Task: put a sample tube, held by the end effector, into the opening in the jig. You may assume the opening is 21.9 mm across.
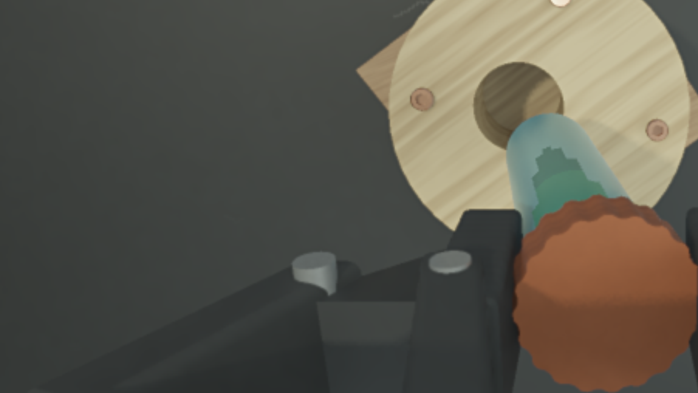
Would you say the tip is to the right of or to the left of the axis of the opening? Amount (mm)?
Right, 6.9 mm
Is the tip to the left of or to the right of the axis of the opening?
Right
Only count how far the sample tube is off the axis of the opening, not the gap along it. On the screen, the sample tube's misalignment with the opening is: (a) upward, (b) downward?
(b) downward
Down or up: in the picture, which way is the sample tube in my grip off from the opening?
down
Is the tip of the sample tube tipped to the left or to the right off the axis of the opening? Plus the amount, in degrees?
Left, 5°
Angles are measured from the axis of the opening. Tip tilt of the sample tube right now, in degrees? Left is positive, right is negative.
+5°
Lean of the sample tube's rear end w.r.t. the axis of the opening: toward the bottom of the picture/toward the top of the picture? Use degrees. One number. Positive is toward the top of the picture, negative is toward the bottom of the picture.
-4
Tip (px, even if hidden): [549, 154]
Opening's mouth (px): [518, 107]
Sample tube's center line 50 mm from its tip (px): [581, 235]
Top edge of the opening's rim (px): [517, 61]
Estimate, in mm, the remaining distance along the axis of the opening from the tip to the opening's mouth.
Can't tell exactly from nearly end-on: about 9 to 29 mm. A side view would settle it.
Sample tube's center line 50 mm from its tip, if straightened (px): [552, 215]
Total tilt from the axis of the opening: 6°
